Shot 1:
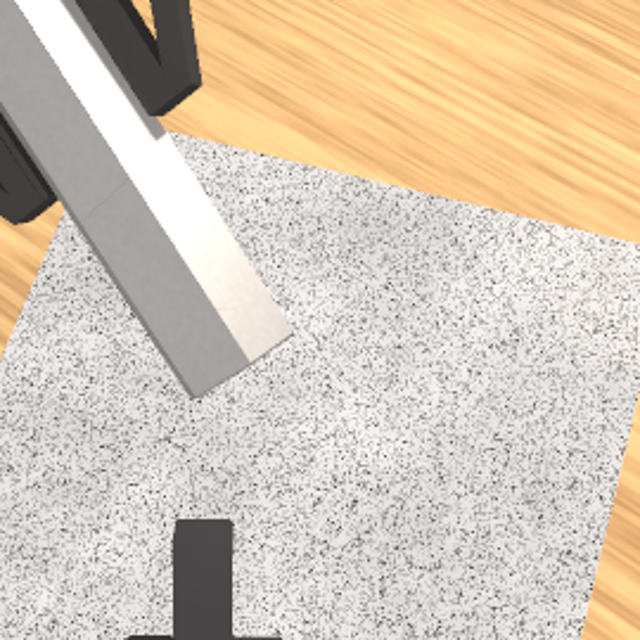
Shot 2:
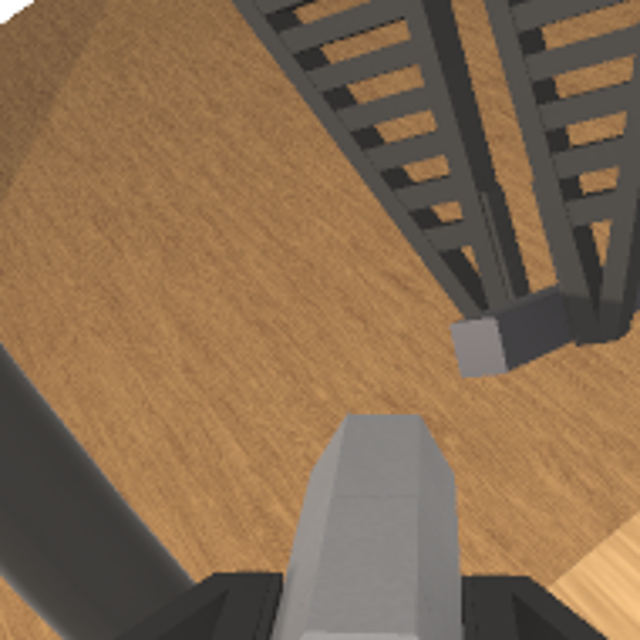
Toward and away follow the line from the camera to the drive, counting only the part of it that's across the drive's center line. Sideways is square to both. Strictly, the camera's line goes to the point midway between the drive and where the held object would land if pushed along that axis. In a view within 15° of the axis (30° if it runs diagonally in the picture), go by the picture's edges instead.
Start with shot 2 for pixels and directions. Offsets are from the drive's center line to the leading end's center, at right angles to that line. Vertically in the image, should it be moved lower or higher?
Higher
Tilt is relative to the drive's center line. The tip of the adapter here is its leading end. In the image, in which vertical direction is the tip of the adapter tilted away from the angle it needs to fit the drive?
Up
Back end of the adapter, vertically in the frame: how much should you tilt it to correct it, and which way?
17°, up
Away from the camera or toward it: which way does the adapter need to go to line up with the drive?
toward
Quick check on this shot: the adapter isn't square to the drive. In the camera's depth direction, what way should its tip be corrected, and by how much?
Toward the camera, 31°
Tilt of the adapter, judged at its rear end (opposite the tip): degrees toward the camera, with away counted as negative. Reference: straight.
31°
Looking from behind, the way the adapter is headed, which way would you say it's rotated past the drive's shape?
Clockwise.
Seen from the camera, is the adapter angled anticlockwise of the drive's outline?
No
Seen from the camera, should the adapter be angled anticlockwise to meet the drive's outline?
Yes
